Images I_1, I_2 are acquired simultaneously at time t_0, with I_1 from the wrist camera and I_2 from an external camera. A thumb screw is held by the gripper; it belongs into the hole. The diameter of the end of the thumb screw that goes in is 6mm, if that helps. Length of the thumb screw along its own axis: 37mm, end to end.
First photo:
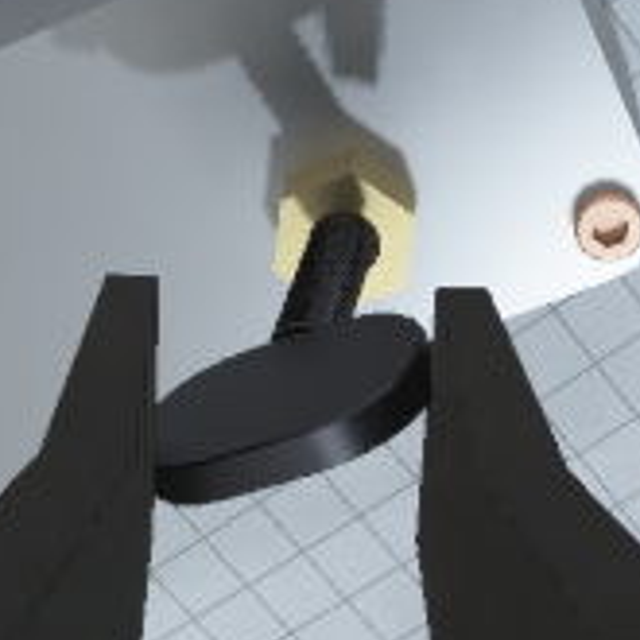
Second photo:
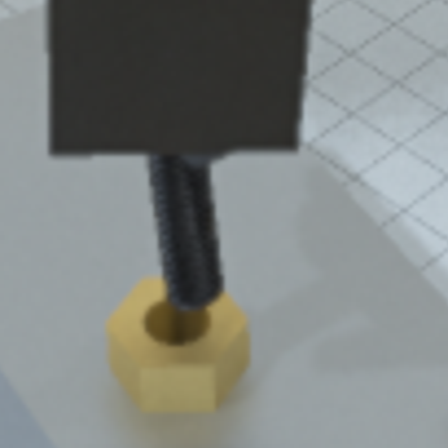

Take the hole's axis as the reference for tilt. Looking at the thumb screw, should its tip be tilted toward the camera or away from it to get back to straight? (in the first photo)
away

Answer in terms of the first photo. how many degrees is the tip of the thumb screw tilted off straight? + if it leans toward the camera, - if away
+4°

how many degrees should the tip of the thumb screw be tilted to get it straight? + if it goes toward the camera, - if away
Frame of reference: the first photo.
-4°

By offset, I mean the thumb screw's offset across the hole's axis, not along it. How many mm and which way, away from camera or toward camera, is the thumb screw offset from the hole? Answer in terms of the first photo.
2 mm toward the camera.

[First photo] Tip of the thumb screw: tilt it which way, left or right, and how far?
5° to the left

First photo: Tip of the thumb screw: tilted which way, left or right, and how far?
5° to the right

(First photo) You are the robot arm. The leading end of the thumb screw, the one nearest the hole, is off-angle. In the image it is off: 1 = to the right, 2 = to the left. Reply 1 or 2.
1
